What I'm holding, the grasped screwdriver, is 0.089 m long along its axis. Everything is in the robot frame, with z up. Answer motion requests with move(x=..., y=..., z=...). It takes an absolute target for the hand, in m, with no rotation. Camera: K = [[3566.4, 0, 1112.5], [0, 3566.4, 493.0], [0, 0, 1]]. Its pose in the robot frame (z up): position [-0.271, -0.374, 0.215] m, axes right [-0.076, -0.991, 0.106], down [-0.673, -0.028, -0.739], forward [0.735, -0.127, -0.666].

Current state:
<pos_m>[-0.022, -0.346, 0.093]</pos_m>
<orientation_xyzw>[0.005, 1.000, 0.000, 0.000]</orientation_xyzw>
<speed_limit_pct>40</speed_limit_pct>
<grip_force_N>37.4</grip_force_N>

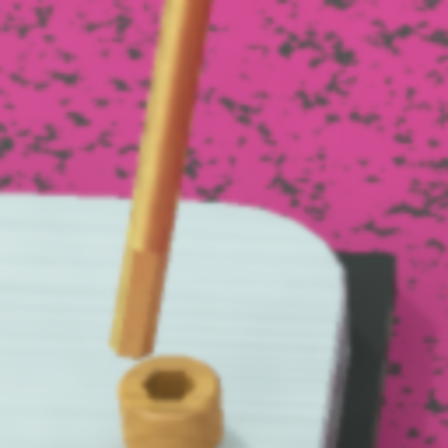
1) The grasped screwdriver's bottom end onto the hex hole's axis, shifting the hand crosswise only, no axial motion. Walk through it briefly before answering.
Now at [-0.022, -0.346, 0.093]
Move by [0.000, -0.003, 0.000]
x: -0.022 + 0.000 = -0.022
y: -0.346 - 0.003 = -0.349
z: 0.093 + 0.000 = 0.093
Answer: move(x=-0.022, y=-0.349, z=0.093)

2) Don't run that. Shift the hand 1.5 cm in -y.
move(x=-0.022, y=-0.361, z=0.093)
